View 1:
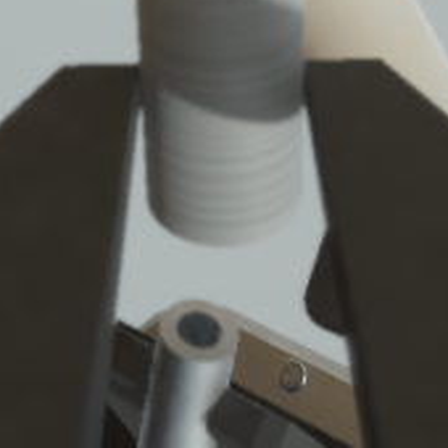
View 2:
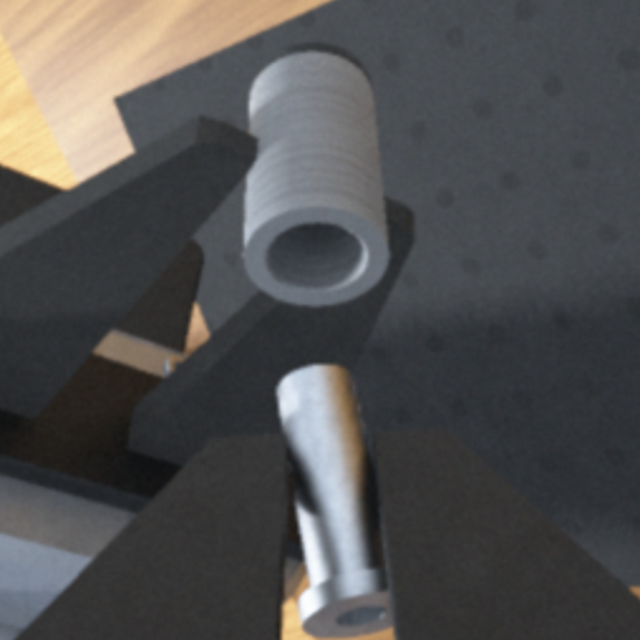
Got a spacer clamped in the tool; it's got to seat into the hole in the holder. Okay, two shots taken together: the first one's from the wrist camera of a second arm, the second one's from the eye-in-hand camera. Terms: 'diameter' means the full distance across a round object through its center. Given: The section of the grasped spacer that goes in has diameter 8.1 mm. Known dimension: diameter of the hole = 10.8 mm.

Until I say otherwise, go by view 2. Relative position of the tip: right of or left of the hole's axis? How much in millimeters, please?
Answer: left, 1 mm
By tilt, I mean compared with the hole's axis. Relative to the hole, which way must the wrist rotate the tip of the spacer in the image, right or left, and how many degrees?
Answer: Right, 9 degrees
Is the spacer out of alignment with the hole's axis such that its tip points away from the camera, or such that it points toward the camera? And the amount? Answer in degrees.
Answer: toward, 6°
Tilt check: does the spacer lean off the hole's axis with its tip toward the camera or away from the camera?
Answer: toward
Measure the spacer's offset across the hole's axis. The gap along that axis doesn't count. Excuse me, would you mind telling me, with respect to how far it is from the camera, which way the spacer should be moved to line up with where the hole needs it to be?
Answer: Nearer the camera
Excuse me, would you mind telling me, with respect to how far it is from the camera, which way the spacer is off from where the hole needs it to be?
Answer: Too far from the camera
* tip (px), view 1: (199, 329)
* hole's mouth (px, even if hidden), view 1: (224, 191)
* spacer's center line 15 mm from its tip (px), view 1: (178, 438)
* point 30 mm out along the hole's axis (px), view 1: (230, 413)
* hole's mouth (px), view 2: (316, 258)
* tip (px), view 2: (315, 385)
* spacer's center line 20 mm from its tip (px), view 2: (353, 574)
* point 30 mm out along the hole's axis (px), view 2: (323, 507)
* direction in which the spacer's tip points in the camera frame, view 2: [-0.17, -0.72, 0.67]
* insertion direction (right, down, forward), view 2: [-0.01, -0.67, 0.74]
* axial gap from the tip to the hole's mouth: 13 mm
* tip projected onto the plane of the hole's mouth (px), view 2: (312, 294)
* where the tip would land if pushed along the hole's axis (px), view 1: (195, 228)
